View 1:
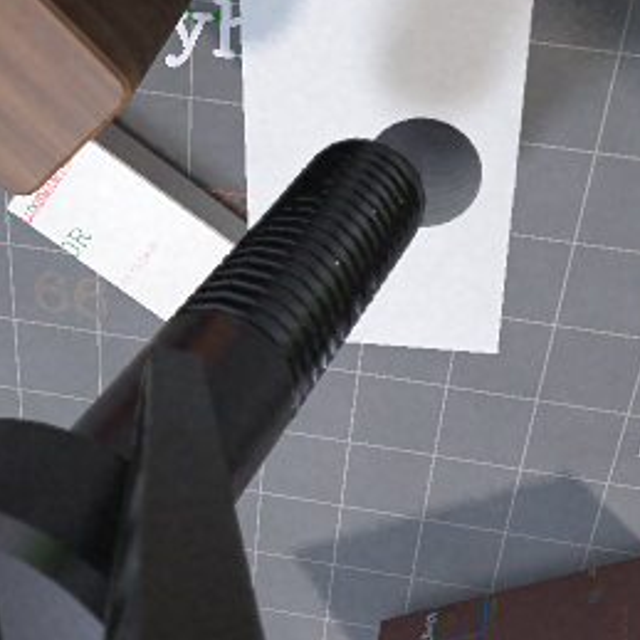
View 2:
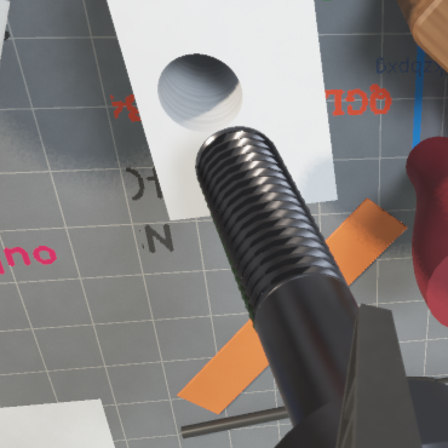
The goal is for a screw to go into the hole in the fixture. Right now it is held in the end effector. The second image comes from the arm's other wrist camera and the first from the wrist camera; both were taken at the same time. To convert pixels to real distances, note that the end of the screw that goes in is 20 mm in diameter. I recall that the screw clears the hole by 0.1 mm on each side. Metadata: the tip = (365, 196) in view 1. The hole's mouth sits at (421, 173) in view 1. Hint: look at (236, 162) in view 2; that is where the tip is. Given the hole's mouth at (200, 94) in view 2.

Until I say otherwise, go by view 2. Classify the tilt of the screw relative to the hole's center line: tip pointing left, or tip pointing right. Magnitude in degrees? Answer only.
left, 12°

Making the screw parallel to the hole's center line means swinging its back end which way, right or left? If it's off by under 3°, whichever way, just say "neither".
left

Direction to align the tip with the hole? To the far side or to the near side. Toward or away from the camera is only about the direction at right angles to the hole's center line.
near side

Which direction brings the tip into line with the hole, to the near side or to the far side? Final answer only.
near side

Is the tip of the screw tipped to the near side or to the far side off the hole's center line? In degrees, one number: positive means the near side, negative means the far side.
1

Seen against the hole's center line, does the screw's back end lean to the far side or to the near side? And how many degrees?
far side, 1°
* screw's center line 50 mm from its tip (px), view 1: (240, 356)
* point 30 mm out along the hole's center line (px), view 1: (404, 263)
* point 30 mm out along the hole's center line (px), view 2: (199, 153)
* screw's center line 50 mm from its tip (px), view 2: (295, 293)
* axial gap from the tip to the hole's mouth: 0.0228 m
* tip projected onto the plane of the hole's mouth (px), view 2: (234, 117)
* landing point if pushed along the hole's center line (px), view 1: (381, 132)

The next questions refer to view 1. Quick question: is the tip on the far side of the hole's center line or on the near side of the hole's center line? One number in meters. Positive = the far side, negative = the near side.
-0.0059
